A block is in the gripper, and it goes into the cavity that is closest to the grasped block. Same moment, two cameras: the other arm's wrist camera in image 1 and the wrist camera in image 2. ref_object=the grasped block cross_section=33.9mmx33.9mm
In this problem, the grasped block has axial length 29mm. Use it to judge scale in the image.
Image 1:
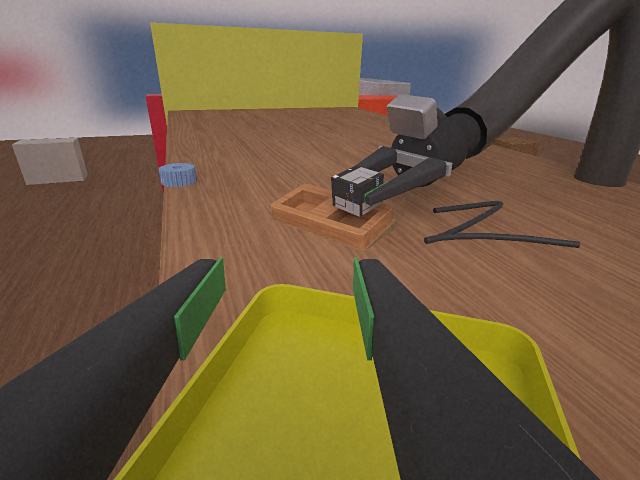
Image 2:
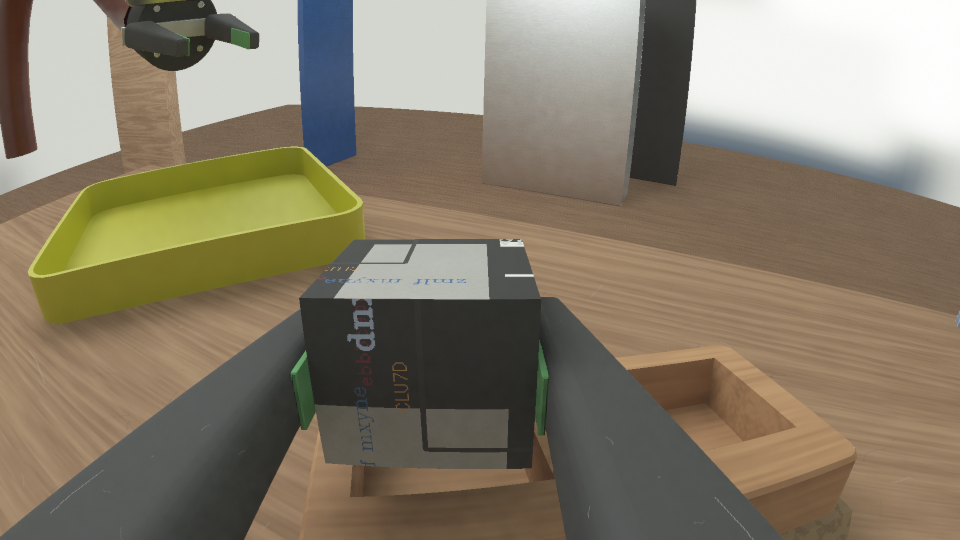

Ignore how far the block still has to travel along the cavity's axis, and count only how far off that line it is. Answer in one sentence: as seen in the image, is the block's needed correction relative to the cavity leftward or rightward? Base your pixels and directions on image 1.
Its needed correction is leftward.
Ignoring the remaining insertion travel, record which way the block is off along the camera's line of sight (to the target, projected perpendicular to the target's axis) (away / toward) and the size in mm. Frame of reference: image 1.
Away, 4 mm
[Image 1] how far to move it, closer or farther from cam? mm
closer, 4 mm
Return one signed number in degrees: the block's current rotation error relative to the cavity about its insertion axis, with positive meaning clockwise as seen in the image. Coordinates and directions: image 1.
9
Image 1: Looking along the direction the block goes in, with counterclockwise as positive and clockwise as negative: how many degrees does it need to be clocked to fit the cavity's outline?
9°
